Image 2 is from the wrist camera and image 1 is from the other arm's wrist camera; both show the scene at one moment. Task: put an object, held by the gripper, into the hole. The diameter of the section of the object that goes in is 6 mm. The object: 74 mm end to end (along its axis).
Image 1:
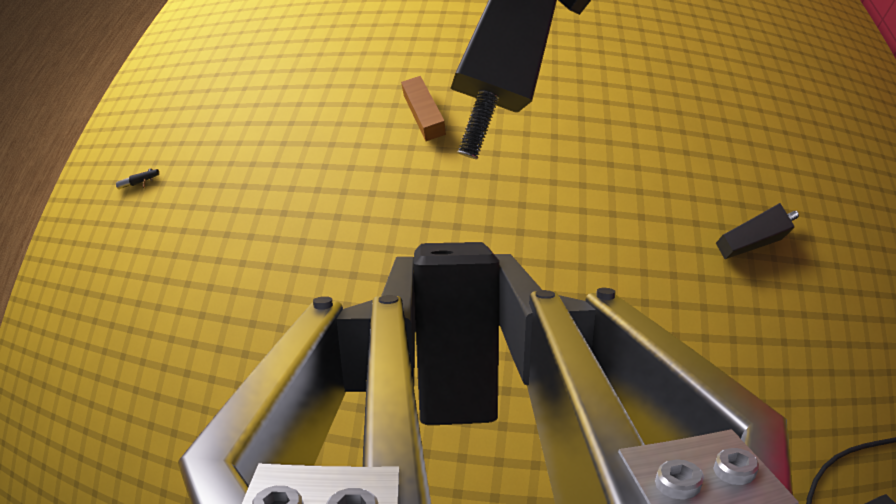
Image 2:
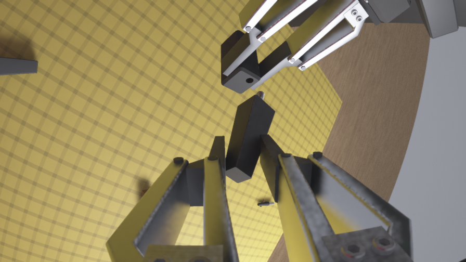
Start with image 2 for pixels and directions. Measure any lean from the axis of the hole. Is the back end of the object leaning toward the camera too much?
Yes
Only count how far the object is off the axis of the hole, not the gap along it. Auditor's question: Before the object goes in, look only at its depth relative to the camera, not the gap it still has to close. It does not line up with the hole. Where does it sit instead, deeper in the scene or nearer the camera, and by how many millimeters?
Nearer the camera, 15.7 mm
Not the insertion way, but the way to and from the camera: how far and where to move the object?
15.7 mm farther from the camera
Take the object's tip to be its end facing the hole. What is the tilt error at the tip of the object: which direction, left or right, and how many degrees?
Right, 16°
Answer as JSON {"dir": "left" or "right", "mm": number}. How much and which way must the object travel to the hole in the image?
{"dir": "left", "mm": 7.7}
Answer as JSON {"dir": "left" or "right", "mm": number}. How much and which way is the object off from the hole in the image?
{"dir": "right", "mm": 7.7}
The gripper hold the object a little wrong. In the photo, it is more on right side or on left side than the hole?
Right side
